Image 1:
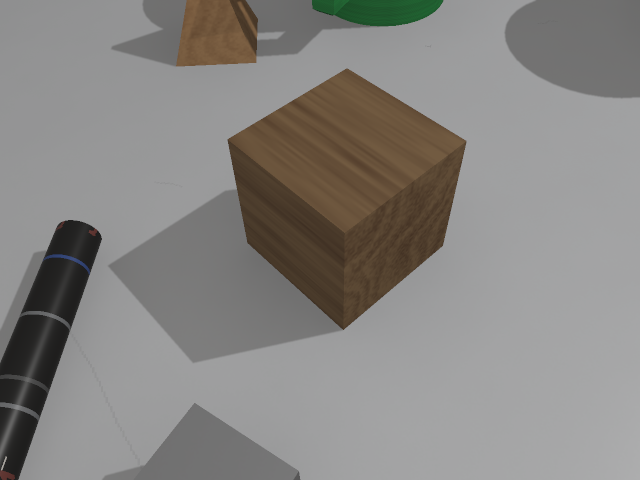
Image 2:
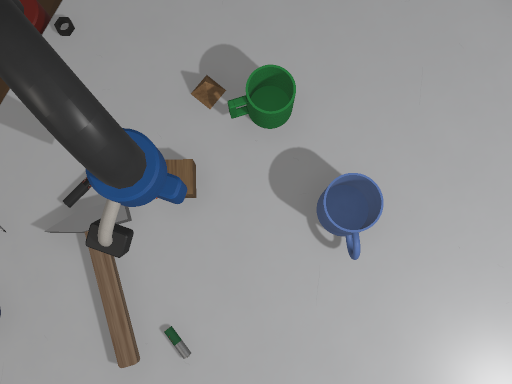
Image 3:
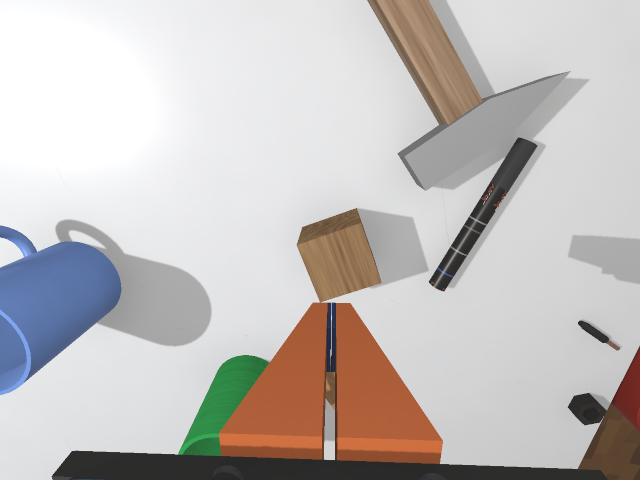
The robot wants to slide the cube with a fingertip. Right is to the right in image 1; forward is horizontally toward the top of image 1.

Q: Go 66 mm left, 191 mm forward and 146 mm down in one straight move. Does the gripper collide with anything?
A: No
